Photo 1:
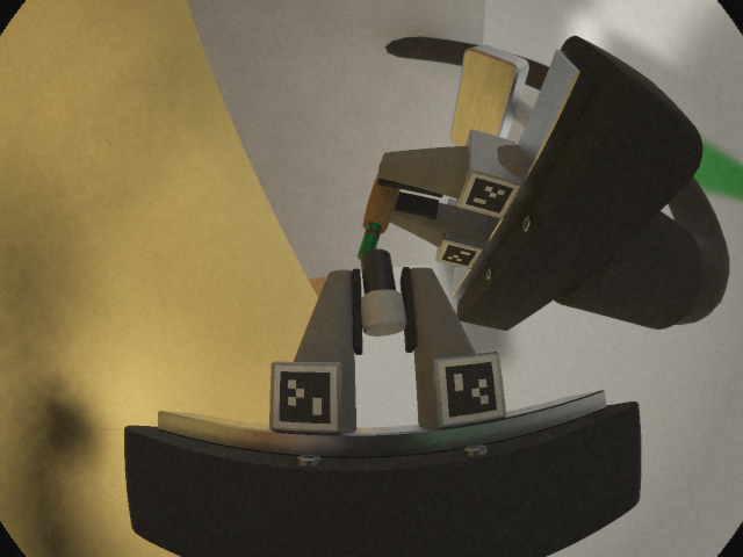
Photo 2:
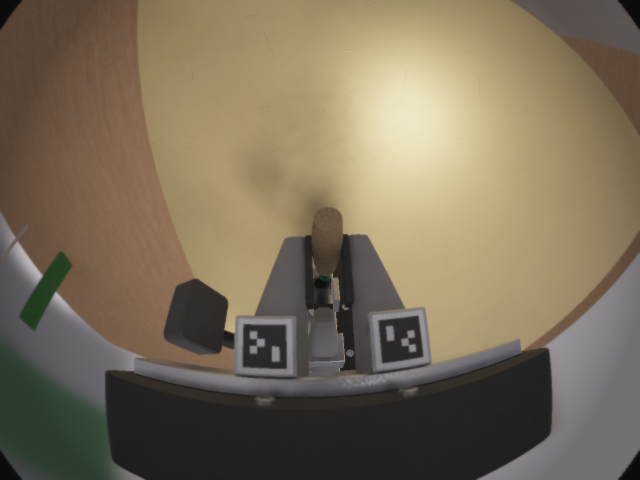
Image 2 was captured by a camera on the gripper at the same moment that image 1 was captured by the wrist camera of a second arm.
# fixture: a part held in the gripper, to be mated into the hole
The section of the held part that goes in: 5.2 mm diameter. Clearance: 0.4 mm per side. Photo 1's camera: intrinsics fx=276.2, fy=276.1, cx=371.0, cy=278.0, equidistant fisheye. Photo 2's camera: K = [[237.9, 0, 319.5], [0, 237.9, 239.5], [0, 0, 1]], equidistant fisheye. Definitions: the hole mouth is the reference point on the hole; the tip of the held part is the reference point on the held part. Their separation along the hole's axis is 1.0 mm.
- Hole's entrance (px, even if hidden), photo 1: x=375, y=256
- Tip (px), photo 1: x=364, y=258
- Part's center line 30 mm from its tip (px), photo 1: x=385, y=192
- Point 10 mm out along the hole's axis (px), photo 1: x=371, y=230
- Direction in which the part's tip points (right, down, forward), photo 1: [-0.24, 0.87, -0.42]
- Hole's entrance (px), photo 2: x=320, y=283
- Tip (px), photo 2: x=325, y=276
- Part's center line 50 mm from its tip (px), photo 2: x=328, y=220
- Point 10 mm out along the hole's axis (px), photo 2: x=320, y=269
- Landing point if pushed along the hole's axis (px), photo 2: x=324, y=277
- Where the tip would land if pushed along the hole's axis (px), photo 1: x=365, y=261
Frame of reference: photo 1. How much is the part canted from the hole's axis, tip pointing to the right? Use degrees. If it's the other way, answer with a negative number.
-20
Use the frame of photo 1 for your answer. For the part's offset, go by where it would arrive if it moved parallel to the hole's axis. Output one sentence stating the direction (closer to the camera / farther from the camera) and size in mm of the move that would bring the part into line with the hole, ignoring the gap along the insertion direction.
Move it 2.2 mm closer to the camera.
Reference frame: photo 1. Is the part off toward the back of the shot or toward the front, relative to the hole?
Toward the back
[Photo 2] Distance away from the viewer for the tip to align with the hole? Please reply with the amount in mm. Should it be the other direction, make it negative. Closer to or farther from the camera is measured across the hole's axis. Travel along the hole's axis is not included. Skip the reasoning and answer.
-3.4
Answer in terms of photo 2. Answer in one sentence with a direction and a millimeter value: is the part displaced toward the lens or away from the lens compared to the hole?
It is displaced 3.4 mm away from the lens.
